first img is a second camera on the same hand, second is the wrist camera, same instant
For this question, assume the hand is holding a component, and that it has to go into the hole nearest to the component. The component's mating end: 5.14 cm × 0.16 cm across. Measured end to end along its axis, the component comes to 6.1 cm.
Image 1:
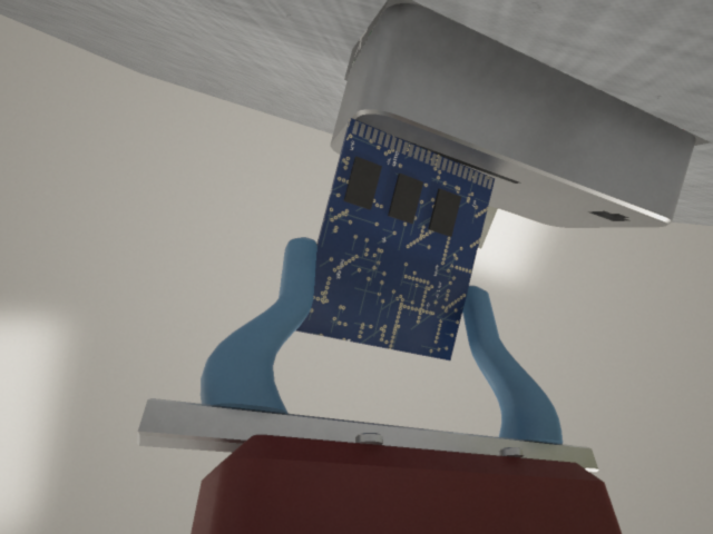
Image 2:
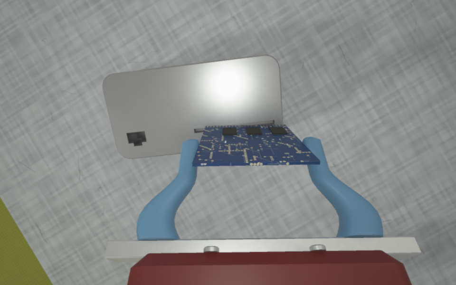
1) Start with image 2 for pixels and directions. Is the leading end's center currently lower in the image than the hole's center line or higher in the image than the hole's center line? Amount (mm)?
0.3 mm higher
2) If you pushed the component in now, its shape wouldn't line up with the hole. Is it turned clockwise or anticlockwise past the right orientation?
It's turned clockwise past it.
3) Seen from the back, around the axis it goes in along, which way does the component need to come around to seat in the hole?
Counterclockwise
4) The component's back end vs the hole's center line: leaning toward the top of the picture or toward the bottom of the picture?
down
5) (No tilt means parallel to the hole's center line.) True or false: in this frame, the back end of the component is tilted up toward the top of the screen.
False
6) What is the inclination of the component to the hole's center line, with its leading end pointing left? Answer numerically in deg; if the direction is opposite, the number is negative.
+0.8
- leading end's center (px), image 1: (427, 150)
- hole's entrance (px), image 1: (447, 157)
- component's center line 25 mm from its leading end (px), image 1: (407, 230)
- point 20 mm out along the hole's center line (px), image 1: (430, 220)
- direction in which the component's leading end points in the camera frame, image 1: [0.25, -0.97, 0.04]
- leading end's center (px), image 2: (245, 126)
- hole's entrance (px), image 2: (234, 126)
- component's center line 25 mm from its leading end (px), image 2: (248, 137)
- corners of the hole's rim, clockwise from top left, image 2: (193, 128), (274, 119), (274, 124), (194, 133)
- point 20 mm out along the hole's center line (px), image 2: (234, 132)
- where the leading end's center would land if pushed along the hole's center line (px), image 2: (245, 126)
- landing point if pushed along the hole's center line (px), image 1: (427, 149)
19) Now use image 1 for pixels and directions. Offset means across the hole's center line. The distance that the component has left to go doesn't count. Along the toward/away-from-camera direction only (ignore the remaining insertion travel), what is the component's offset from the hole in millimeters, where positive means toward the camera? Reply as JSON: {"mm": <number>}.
{"mm": 3.3}
